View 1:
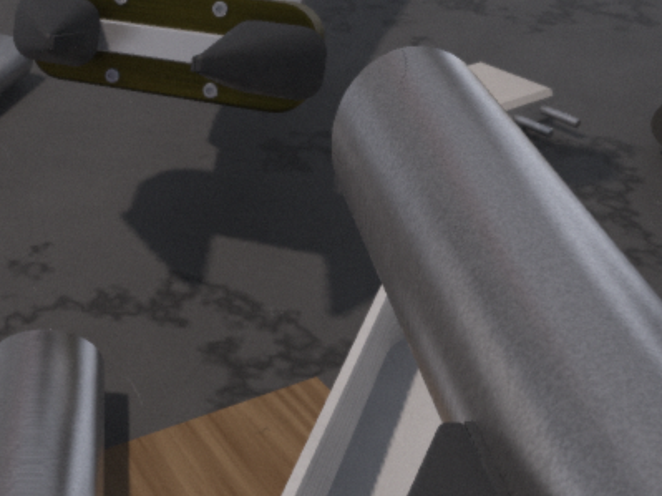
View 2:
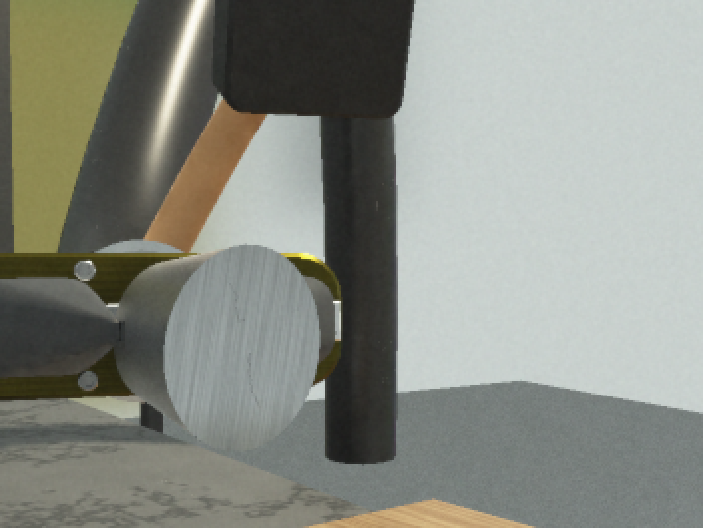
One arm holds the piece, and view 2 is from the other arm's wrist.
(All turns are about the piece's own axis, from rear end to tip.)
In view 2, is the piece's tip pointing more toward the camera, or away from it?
toward
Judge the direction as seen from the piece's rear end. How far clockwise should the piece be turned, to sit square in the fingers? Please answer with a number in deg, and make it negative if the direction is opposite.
9.5
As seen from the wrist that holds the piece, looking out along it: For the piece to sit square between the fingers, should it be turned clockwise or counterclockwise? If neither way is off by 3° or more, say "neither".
clockwise
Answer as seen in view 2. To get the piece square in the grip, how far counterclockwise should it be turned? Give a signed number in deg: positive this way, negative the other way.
9.5
